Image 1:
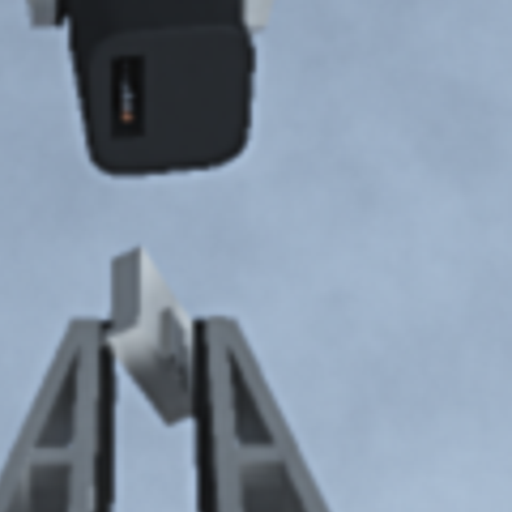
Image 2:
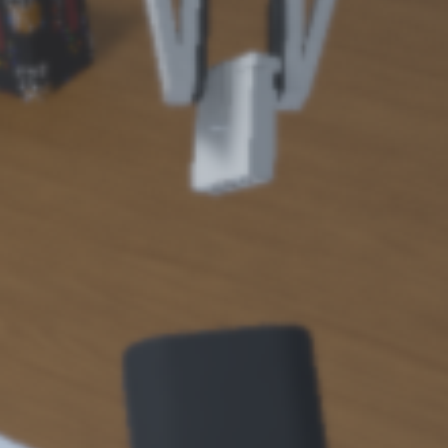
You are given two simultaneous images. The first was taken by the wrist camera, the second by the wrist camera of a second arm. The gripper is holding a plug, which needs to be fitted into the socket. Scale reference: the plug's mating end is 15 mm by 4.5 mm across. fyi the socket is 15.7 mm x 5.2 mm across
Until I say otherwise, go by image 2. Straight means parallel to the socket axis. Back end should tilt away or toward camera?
away
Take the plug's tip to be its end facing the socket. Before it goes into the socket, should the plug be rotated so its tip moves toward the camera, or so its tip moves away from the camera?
It should be rotated so its tip moves toward the camera.
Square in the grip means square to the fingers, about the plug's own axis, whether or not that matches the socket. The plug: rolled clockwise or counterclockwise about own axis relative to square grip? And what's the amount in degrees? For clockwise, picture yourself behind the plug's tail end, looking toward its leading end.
counterclockwise, 28°
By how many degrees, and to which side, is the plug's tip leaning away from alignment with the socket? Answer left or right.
10 degrees, left
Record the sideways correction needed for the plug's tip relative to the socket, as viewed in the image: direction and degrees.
Right, 10°
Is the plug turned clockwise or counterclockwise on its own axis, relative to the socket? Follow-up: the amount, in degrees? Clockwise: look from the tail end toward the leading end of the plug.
counterclockwise, 28°
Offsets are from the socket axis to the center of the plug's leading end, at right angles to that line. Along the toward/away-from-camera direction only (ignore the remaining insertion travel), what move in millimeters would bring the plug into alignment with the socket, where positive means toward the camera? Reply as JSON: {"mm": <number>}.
{"mm": 11.2}
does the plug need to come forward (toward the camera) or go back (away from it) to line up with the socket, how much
forward, 11.2 mm
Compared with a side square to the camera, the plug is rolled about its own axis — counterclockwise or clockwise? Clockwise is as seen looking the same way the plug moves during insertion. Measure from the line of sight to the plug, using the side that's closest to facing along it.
counterclockwise
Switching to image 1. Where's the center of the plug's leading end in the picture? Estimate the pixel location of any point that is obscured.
[152, 290]
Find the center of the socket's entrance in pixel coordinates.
[128, 98]
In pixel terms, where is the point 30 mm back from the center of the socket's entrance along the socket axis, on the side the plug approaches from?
[160, 241]
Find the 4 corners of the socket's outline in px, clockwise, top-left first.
[109, 57], [145, 54], [145, 136], [111, 139]
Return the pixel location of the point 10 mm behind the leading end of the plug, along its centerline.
[153, 335]
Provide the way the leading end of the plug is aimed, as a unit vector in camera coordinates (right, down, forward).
[-0.02, -0.60, 0.80]
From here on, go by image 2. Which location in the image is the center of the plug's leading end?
[232, 185]
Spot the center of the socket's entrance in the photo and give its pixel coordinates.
[260, 345]
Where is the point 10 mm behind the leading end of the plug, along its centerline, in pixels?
[234, 121]
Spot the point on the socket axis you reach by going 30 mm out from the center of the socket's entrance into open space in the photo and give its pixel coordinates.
[233, 145]
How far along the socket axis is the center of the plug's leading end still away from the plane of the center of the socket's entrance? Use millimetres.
28.2 mm
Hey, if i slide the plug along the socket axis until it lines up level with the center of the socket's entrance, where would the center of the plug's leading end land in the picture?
[256, 364]
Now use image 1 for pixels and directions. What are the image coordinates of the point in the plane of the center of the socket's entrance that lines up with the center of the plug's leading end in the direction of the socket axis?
[124, 155]
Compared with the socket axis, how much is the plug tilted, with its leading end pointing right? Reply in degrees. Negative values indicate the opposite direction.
+7
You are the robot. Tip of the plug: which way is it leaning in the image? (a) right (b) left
a
